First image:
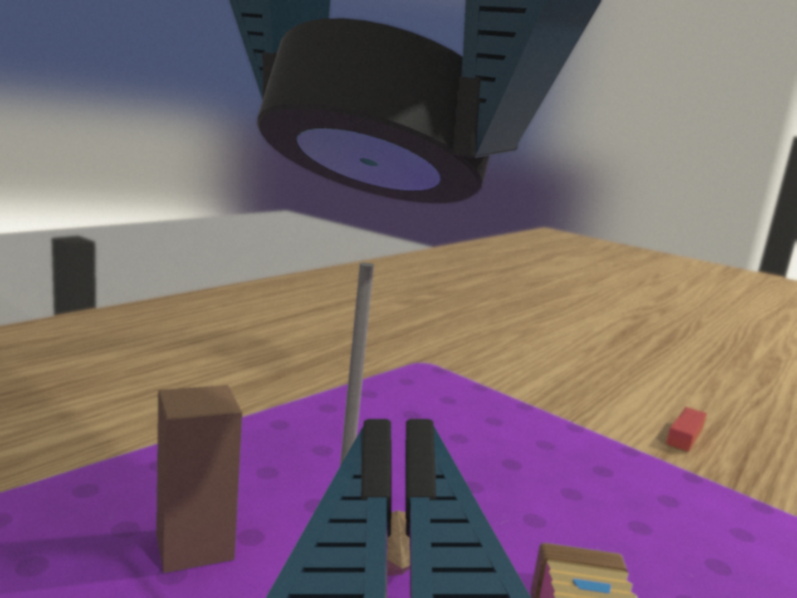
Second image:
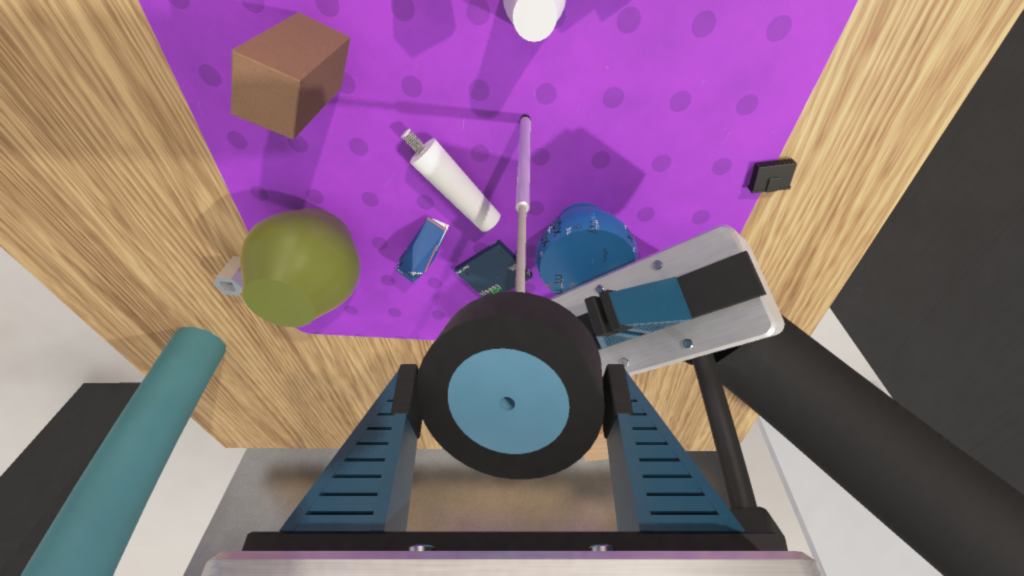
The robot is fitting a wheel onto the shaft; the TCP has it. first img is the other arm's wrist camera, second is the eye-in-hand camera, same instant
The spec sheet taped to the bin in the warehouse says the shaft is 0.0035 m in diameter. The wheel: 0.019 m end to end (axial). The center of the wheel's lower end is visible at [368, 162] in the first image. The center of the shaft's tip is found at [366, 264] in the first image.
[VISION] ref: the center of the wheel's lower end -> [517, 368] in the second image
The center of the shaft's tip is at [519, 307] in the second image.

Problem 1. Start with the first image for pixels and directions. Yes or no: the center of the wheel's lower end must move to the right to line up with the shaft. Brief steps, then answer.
Leading end at [368, 162], shaft at [366, 264]
Gap along the axis ≈ 24.1 mm
Pushed straight on, it lands at [358, 265]
Its miss has a component of 8.0 px to the left
Scale that way ≈ 4.21 px/mm
Offset = 8.0 / 4.21 = 1.9 mm
So: Yes
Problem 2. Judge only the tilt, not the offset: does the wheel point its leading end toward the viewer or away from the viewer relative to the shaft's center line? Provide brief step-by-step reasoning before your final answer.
If it were straight, the wheel would be seen about 85° from end-on
It's seen about 108° from end-on
Its rear end leans 108 - 85 = 23° away from the viewer, so its leading end points toward the viewer
So: Toward
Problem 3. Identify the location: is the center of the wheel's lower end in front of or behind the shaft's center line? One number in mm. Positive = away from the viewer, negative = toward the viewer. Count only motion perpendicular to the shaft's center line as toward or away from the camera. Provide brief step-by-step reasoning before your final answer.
The first image: leading end at [368, 162], shaft at [366, 264]
The second image: leading end at [517, 368], shaft at [519, 307]
Let g be the gap along the axis, d the offset away from the first image's camera, and s the offset to the right in the first image
s ≈ -1.9 mm
In the first image it looks 23.0 mm out along the axis: 0.97 g + 0.23 d = 23.0
In the second image it looks 19.3 mm out along the axis: 0.72 g - 0.52 d - 0.46 s = 19.3
Solving: g = 24.2 mm, d = -2.0 mm
So: -2.0
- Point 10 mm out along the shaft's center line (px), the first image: [371, 223]
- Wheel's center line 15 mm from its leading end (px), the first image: [385, 101]
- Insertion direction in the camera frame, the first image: [-0.11, 0.96, 0.27]
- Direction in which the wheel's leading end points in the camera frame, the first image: [-0.26, 0.96, -0.13]
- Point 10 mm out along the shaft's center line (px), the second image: [518, 328]
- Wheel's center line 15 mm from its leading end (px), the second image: [509, 395]
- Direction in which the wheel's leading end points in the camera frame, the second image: [0.16, -0.34, 0.93]
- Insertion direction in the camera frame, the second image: [0.03, -0.69, 0.72]
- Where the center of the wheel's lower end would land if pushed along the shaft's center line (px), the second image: [519, 312]
